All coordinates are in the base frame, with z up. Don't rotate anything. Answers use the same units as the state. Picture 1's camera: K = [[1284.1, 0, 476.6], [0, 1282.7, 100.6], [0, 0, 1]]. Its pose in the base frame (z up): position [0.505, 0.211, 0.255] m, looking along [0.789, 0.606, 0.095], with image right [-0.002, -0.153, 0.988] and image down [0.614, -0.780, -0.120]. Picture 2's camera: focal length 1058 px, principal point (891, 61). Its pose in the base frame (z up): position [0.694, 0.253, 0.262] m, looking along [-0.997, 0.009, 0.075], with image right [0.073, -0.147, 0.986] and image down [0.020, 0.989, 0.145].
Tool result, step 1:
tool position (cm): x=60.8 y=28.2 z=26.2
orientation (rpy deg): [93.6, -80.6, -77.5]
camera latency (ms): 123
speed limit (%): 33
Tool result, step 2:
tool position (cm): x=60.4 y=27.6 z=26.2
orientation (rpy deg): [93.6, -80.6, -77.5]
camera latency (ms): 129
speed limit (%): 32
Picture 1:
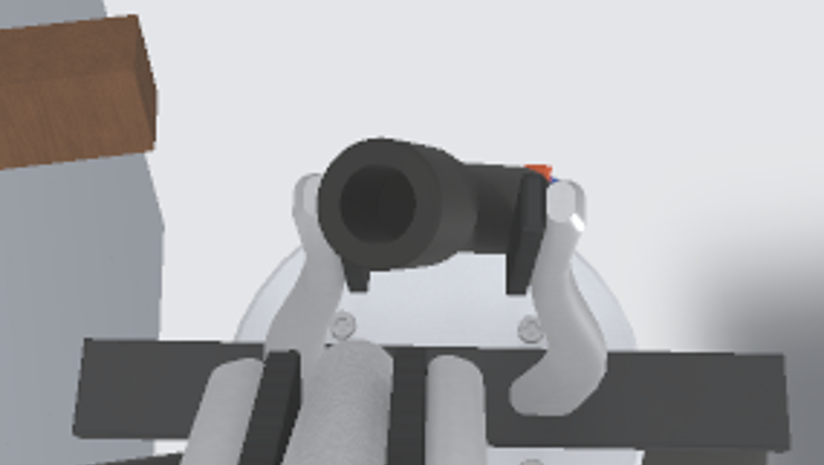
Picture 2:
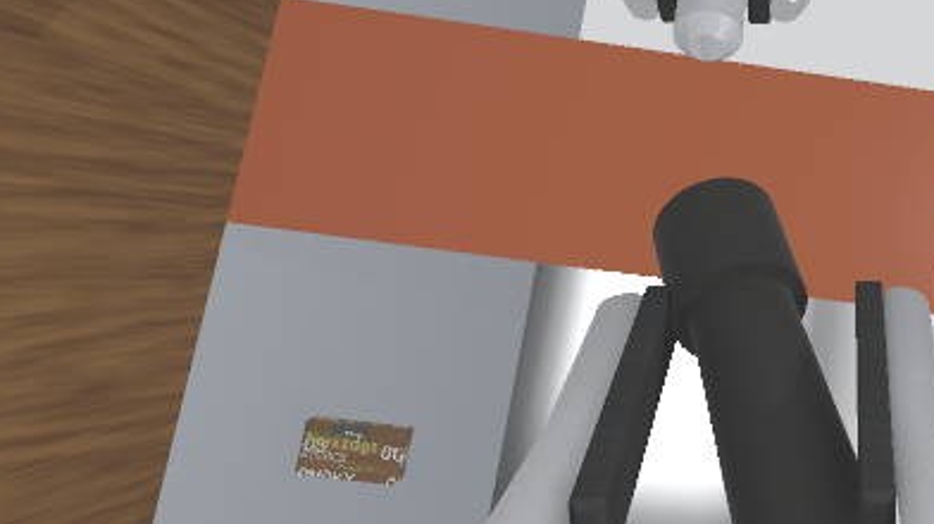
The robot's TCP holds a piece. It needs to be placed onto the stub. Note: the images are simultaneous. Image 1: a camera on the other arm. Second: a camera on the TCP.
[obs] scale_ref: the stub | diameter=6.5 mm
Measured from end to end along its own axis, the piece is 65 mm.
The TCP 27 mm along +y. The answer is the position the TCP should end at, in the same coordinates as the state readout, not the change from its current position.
x=60.4 y=30.3 z=26.2
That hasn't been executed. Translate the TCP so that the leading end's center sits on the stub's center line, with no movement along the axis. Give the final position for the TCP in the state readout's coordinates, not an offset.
x=61.2 y=26.8 z=26.0
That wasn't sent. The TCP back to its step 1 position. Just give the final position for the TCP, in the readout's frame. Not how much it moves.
x=60.8 y=28.2 z=26.2
